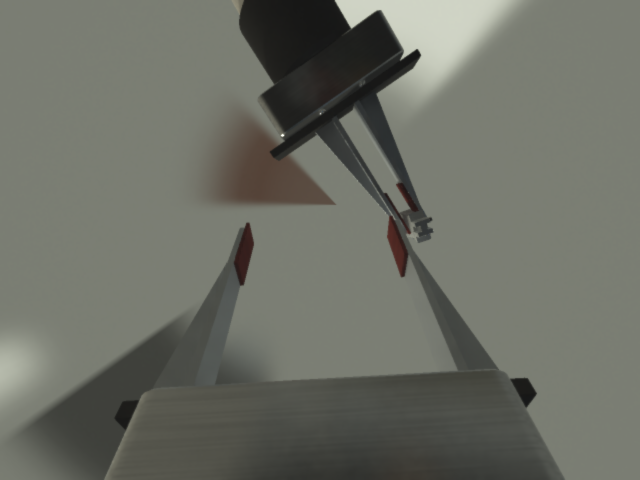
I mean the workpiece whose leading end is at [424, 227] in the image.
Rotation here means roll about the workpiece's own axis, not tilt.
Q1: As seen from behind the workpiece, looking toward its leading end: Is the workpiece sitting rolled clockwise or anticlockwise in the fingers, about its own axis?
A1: Anticlockwise

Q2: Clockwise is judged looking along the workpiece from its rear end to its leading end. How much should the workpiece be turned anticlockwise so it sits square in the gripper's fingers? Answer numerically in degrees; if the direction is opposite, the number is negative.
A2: -13

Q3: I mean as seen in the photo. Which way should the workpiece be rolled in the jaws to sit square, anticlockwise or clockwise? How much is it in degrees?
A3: 13° anticlockwise

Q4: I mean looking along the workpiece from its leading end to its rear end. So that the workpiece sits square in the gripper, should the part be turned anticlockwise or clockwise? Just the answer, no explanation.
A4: Anticlockwise
